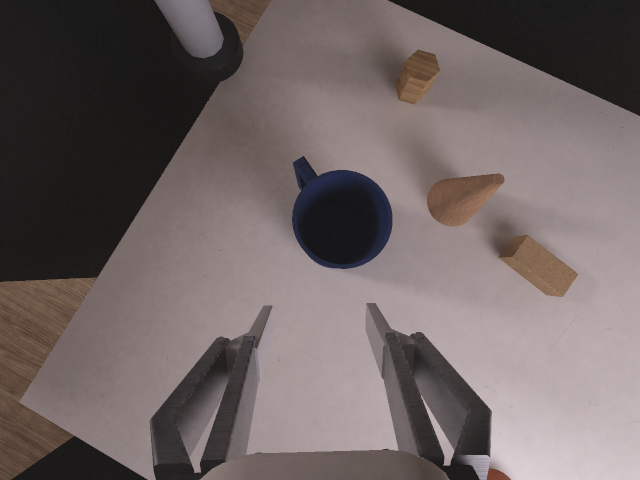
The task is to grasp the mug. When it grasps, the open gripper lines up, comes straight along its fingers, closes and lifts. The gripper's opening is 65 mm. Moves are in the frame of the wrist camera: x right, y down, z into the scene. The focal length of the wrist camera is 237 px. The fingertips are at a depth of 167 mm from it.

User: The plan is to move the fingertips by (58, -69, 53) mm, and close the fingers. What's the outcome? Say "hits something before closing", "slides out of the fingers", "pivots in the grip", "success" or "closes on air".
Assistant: success

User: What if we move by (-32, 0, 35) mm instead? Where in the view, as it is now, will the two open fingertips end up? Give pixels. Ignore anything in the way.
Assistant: (243, 305) and (320, 303)

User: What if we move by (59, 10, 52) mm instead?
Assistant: (348, 310) and (418, 309)

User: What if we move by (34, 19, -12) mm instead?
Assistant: (321, 354) and (420, 351)

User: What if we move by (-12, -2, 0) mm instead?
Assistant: (257, 316) and (349, 314)

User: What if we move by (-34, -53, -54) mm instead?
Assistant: (181, 245) and (316, 242)

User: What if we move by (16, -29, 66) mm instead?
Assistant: (302, 267) and (368, 265)

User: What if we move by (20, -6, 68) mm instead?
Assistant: (307, 290) and (373, 288)

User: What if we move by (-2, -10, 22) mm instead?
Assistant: (276, 297) and (357, 295)
